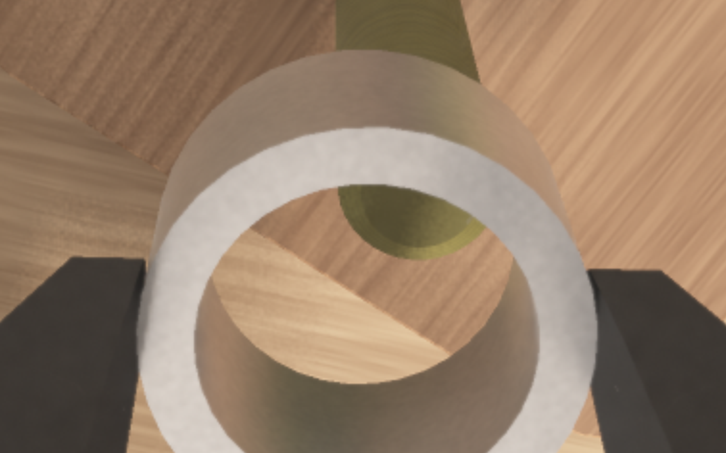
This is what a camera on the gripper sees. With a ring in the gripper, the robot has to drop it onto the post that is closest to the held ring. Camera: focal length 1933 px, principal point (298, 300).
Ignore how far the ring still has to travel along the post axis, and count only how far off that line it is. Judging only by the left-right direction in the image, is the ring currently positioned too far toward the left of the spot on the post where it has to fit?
Yes

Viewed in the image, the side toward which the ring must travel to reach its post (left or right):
Right

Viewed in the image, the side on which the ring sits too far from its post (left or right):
Left
